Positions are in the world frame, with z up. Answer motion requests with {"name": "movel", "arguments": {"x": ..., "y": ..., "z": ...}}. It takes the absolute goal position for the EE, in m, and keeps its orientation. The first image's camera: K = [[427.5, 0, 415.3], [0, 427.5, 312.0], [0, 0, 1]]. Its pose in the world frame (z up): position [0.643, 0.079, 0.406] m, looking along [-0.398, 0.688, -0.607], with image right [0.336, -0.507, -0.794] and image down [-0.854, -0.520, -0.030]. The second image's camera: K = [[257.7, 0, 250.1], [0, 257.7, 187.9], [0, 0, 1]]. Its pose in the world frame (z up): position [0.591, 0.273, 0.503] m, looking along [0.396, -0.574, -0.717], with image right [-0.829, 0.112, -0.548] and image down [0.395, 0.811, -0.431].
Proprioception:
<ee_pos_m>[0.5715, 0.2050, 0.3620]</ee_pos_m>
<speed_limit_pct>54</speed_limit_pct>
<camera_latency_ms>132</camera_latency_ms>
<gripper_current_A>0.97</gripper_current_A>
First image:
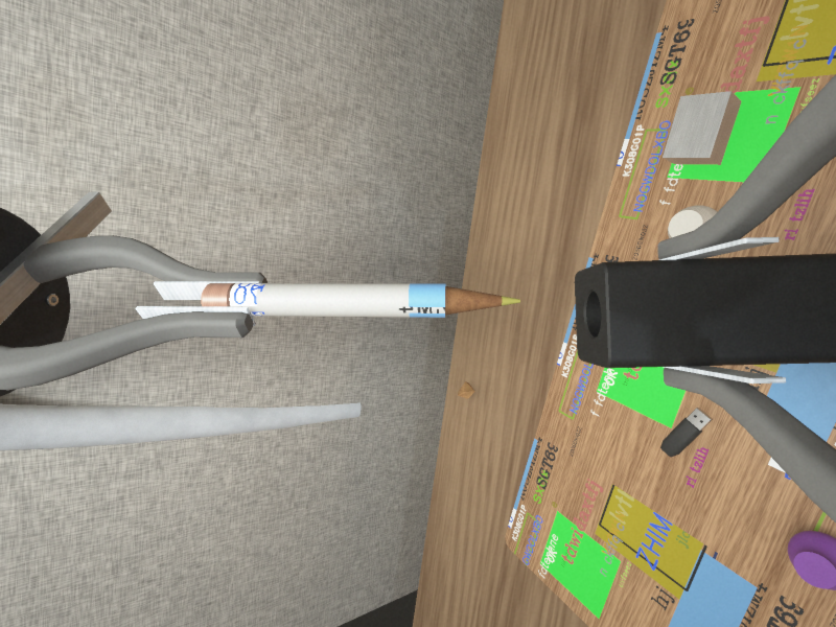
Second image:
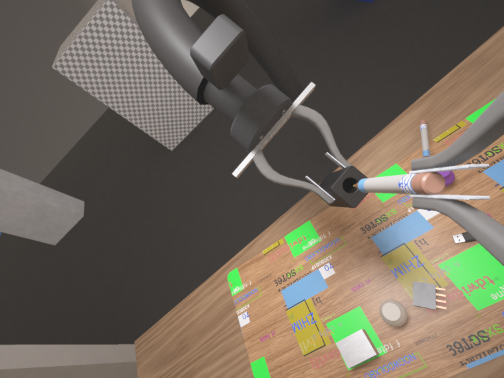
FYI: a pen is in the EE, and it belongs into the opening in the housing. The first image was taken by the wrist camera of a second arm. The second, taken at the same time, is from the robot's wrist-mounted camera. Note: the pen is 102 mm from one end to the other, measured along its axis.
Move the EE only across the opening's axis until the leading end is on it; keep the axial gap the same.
{"name": "movel", "arguments": {"x": 0.5663, "y": 0.2043, "z": 0.3598}}
